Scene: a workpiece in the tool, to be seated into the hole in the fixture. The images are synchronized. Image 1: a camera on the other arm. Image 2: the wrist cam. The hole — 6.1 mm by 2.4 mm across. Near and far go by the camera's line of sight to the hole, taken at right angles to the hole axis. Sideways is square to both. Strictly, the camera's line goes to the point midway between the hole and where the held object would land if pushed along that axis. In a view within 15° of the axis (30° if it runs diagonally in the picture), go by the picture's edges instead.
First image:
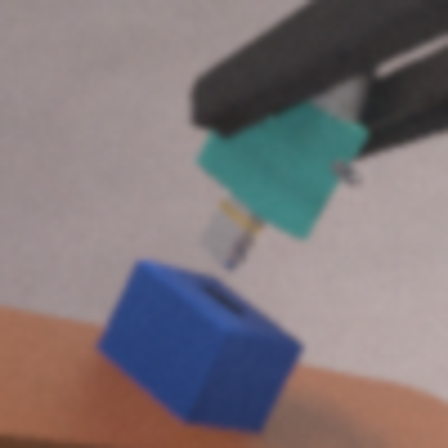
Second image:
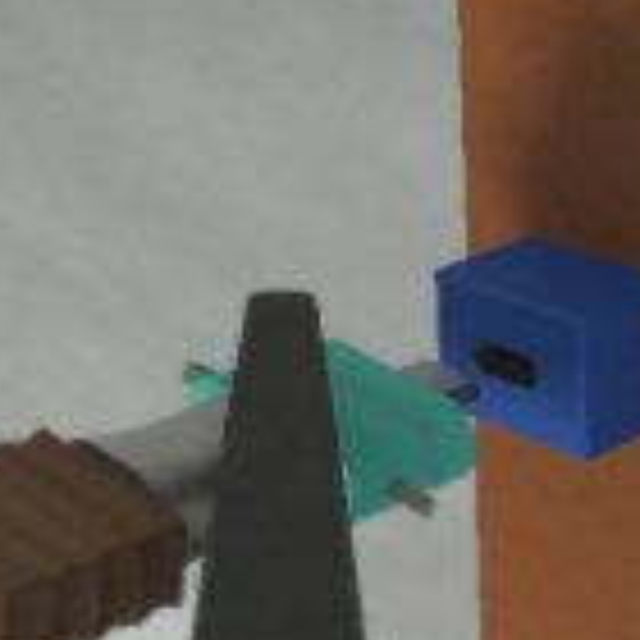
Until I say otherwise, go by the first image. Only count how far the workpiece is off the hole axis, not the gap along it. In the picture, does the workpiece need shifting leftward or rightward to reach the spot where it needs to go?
It needs shifting rightward.

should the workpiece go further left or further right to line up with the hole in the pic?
further right

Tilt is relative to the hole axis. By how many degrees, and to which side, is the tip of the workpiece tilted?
3° to the left

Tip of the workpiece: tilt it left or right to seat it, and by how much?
Right by 3°

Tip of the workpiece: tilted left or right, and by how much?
Left by 3°

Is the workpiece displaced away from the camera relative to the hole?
Yes

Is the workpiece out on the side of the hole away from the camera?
Yes

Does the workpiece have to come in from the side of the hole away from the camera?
Yes
